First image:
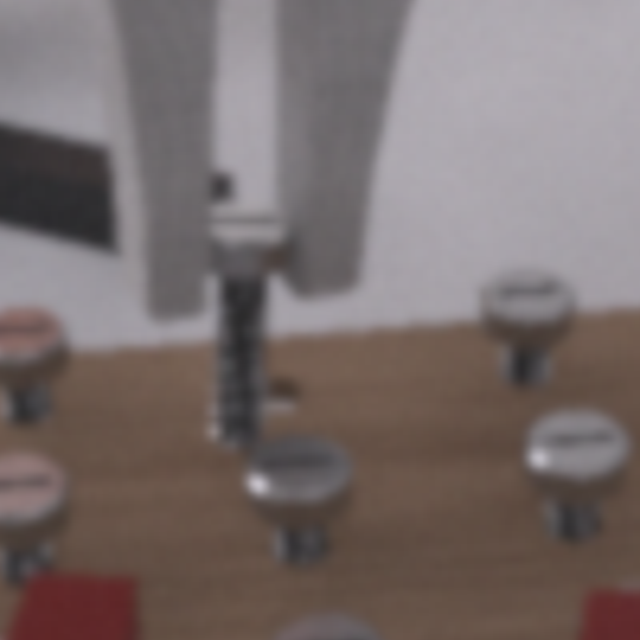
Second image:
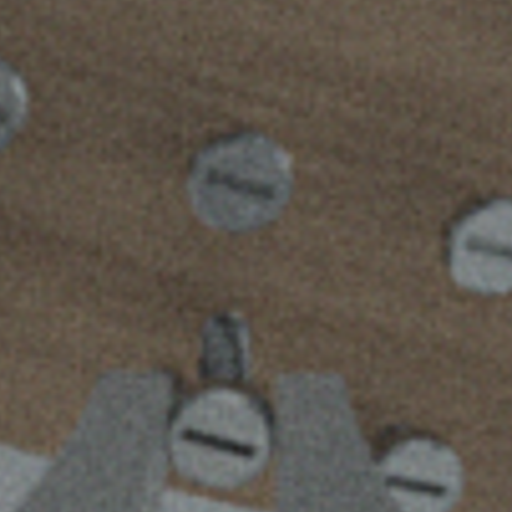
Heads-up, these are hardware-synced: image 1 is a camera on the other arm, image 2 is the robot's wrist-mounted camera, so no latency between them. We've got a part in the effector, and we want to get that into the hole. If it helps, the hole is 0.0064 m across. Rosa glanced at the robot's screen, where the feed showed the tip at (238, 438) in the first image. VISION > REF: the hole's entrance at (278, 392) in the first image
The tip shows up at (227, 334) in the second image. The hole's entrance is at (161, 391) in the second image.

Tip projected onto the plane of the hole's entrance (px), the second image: (226, 333)
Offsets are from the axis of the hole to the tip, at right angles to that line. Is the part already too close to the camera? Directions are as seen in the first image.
Yes
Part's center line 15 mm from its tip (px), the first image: (241, 324)
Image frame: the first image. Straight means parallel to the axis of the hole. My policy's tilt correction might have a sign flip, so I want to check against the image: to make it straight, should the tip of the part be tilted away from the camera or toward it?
The tip should be tilted away from the camera.
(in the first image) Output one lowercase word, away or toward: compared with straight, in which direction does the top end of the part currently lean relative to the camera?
away
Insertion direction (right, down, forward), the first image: [0.05, 0.87, 0.48]
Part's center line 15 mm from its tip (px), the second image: (223, 388)
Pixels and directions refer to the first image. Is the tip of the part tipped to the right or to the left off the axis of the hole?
Left
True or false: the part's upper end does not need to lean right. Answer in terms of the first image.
true
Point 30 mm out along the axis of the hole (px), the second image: (168, 499)
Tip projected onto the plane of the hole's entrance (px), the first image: (239, 441)
